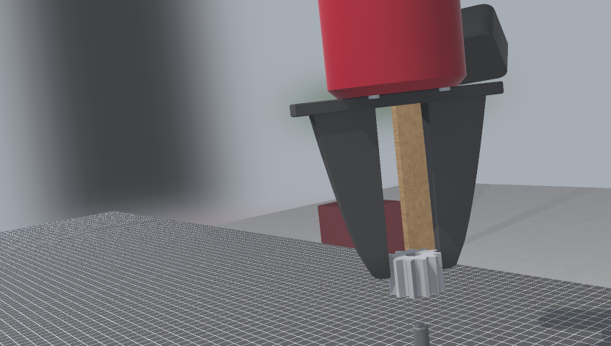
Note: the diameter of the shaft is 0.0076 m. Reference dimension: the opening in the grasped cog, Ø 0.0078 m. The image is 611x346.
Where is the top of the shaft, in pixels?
(420, 325)

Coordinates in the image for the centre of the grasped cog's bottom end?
(416, 290)

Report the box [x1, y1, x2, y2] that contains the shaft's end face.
[413, 323, 426, 328]

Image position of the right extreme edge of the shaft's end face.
(426, 325)

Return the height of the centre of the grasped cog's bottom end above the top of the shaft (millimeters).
18.0

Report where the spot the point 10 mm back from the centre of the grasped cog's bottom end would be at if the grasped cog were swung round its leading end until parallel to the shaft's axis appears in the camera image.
(415, 270)

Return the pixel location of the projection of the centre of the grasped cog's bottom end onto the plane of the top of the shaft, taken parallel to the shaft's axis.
(420, 325)
